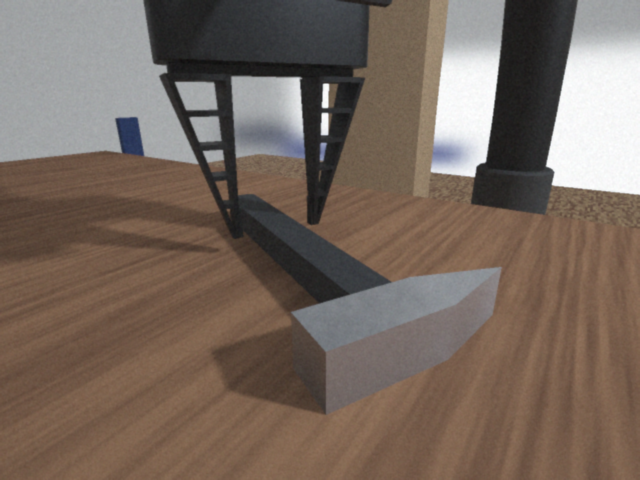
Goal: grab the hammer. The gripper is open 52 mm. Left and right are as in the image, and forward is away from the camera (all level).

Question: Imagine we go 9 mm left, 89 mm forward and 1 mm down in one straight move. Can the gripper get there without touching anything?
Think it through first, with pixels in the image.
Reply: Path of the gripper's tip: [276, 229] to [278, 200]
Height above the table: 13 mm to 12 mm
After 37 mm, a finger hits the hammer at [245, 210].
Answer: No
